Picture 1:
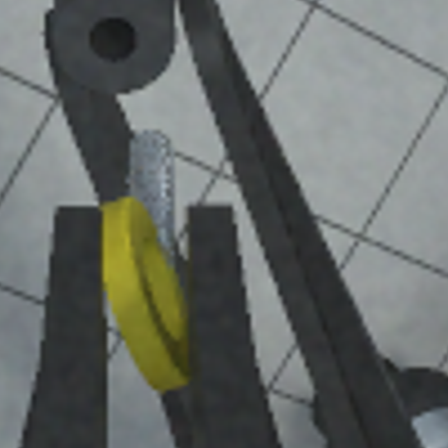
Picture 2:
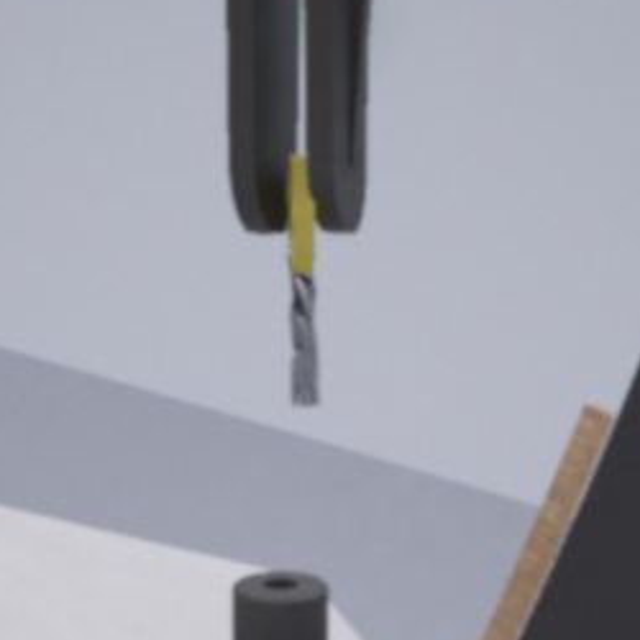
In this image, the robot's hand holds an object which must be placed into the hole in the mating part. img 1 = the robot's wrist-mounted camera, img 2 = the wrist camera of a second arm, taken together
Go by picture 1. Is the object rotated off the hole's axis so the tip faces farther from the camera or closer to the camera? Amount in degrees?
0.7° closer
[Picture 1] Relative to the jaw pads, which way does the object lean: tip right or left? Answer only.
right
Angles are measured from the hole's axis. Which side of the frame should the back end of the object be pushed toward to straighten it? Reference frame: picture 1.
Right
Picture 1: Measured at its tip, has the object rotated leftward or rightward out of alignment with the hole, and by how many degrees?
Rightward, 1.6°
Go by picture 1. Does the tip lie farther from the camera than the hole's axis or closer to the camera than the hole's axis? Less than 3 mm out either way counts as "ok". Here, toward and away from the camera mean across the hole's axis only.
ok
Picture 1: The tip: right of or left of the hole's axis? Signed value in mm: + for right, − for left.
3.5
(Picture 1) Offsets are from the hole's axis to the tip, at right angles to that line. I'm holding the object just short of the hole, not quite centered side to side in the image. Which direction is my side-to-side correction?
Leftward.
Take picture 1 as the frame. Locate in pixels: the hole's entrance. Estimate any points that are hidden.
[113, 39]
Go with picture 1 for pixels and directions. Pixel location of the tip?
[151, 148]
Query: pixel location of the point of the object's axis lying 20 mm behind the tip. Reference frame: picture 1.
[147, 270]
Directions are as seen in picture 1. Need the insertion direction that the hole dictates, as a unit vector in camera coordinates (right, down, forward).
[-0.04, -0.27, 0.96]
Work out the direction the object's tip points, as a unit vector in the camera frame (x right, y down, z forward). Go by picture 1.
[-0.01, -0.28, 0.96]
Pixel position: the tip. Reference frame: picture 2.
[305, 405]
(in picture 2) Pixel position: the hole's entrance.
[280, 584]
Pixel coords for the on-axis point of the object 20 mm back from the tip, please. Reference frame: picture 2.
[301, 241]
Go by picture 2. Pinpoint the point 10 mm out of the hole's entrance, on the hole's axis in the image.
[279, 508]
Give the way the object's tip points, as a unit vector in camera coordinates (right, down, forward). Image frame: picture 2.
[0.03, 0.98, 0.17]
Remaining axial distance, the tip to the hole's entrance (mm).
23.3 mm
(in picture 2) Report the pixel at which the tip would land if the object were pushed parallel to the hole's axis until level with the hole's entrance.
[305, 587]
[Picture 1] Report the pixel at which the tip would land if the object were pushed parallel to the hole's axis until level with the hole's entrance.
[148, 42]
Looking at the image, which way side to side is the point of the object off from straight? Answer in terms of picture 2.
Right
